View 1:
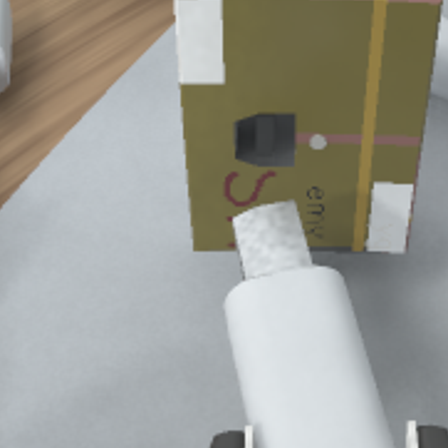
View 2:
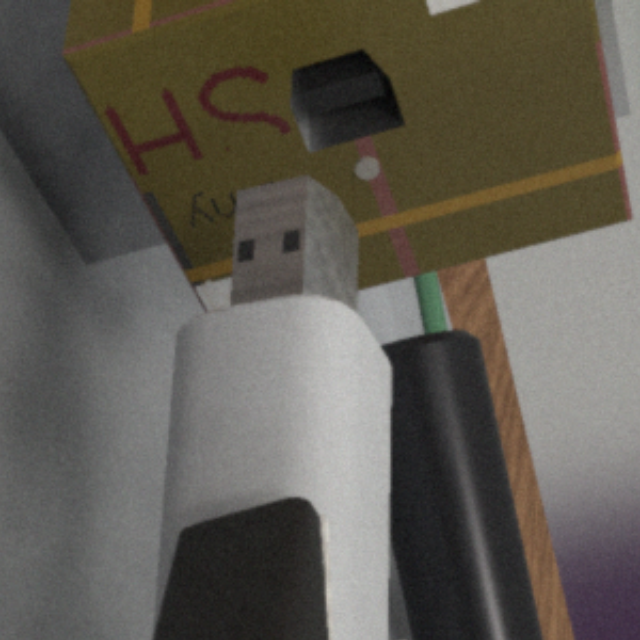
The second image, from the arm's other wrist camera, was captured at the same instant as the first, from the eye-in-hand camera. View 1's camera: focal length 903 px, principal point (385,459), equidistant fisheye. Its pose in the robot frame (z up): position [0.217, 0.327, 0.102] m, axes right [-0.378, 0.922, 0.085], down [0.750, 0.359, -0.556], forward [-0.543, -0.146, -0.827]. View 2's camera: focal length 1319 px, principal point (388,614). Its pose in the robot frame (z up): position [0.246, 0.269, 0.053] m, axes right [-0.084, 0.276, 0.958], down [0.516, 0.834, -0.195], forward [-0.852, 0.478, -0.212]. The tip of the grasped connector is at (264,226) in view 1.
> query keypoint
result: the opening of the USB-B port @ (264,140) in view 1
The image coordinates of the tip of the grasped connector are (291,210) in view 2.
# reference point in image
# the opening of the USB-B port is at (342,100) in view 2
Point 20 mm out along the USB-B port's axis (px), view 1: (258,250)
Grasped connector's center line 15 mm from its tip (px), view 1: (290,328)
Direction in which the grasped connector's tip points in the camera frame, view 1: [-0.26, -0.87, 0.41]
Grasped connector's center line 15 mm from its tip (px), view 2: (284,385)
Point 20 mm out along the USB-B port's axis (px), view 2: (349,272)
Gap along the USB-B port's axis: 11.2 mm
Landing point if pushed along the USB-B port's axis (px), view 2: (291,118)
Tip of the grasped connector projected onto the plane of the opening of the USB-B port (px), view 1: (267,168)
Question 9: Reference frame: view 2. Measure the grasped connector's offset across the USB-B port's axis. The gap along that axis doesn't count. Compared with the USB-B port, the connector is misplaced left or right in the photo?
Left
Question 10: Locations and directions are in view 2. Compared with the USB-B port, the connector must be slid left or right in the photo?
Right
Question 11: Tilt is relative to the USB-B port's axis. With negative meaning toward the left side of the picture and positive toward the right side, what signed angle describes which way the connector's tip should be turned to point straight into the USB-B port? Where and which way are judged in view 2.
-3°
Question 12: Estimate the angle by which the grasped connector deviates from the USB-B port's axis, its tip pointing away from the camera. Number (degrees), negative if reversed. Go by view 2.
-14
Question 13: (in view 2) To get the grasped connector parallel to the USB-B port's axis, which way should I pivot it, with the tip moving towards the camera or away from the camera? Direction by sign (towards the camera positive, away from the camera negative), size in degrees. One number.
-14
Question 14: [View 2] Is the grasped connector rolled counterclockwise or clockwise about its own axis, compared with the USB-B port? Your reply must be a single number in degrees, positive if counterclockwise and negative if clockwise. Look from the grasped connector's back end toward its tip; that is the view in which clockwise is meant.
3
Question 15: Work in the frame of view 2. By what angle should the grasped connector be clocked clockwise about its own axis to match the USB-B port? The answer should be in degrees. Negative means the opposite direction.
3
